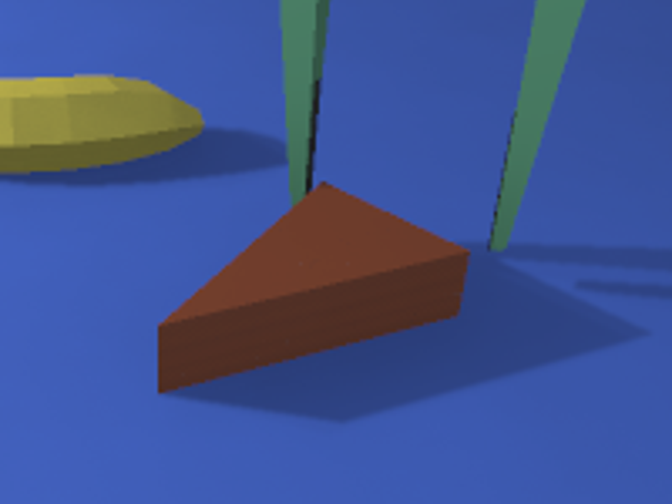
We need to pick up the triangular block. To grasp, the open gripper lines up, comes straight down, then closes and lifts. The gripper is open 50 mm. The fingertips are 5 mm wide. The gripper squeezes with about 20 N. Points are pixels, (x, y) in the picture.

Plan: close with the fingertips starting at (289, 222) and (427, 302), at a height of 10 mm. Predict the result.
It's held firmly, and lifts cleanly.
